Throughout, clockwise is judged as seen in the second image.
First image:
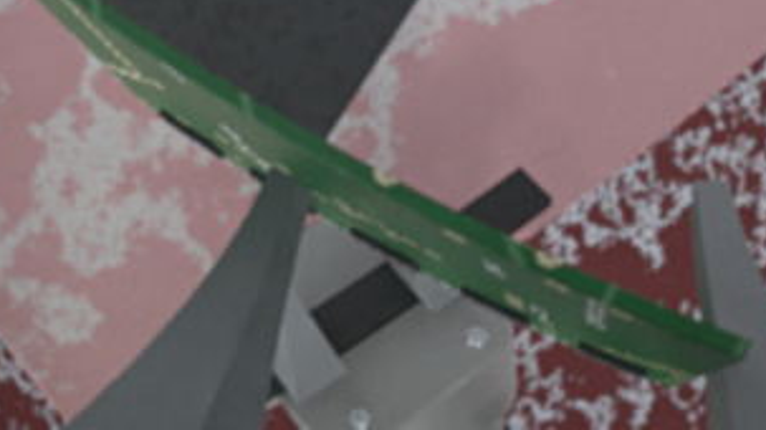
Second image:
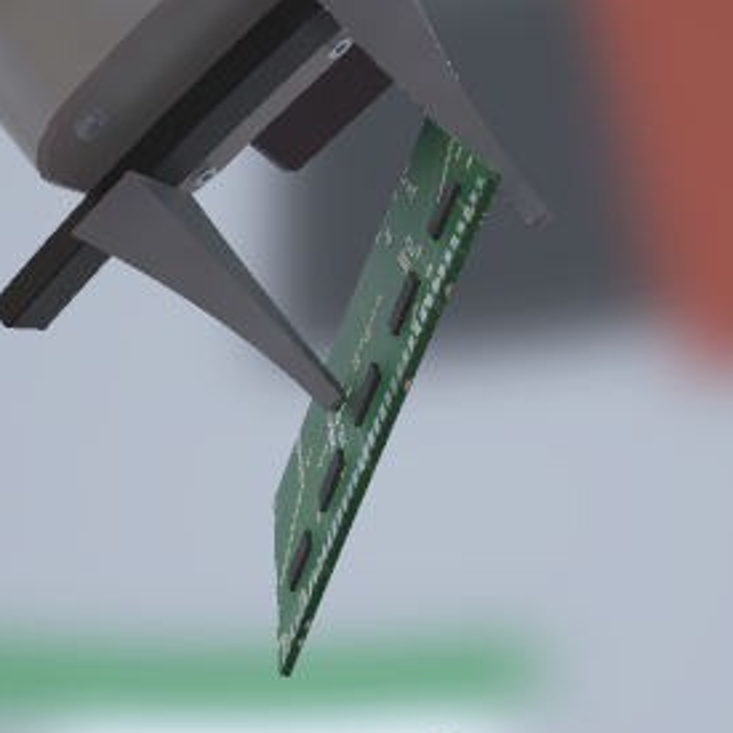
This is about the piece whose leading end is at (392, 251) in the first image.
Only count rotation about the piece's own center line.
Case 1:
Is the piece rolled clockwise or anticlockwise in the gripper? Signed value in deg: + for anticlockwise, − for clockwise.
25
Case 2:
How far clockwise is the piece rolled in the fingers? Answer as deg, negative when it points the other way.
-25
